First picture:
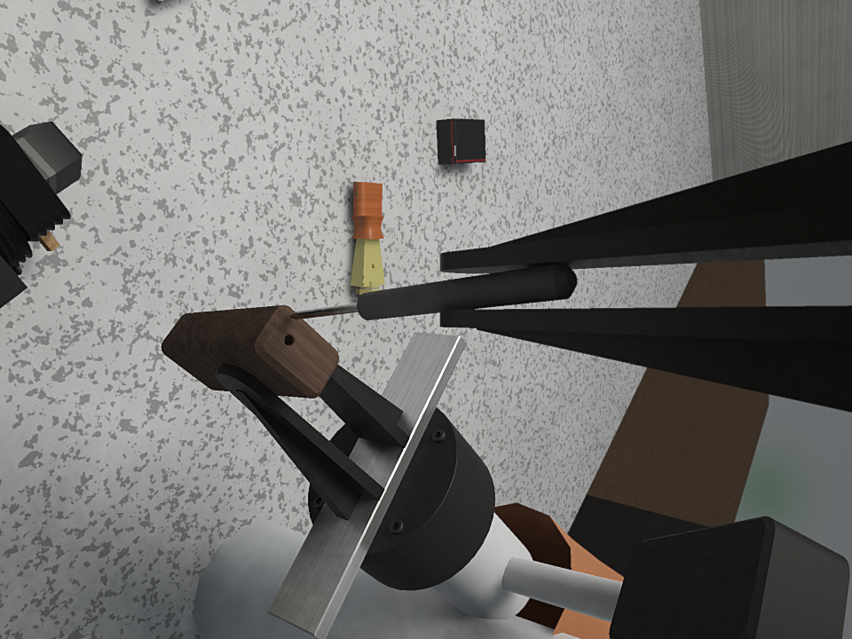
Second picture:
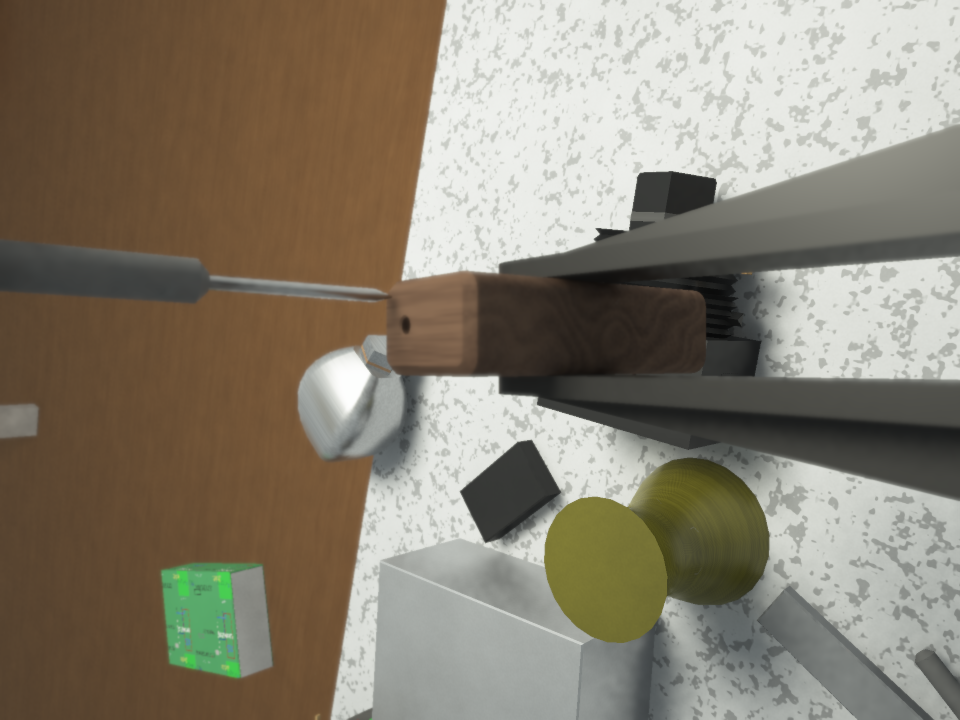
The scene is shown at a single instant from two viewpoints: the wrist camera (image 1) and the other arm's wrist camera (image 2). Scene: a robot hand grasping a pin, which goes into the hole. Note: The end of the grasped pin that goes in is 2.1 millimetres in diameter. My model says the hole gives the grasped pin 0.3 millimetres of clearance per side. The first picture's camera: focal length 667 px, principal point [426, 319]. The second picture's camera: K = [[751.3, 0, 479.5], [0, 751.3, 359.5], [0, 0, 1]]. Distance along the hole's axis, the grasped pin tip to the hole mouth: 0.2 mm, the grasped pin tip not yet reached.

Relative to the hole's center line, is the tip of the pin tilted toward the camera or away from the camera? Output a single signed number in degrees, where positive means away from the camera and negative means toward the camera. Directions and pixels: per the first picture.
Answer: +1
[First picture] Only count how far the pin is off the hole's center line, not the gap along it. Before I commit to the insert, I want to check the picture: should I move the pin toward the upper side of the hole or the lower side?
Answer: Move it toward the lower side in the picture.
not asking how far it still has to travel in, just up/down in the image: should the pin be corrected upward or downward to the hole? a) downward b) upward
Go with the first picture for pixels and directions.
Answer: a
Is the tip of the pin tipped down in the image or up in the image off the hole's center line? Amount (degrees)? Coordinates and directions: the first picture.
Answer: Down, 2 degrees
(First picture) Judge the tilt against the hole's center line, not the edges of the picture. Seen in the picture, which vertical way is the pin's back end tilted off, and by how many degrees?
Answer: Up, 2°
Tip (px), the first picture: [289, 316]
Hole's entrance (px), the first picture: [289, 340]
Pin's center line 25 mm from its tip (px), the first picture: [351, 308]
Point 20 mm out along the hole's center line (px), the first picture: [338, 339]
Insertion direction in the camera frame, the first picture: [-0.72, 0.03, 0.70]
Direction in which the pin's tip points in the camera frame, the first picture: [-0.71, 0.07, 0.70]
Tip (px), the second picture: [391, 296]
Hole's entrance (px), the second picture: [404, 325]
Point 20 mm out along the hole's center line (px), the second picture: [284, 321]
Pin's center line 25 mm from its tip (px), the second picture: [237, 284]
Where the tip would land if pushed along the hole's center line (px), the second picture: [392, 296]
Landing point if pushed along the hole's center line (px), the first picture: [289, 316]
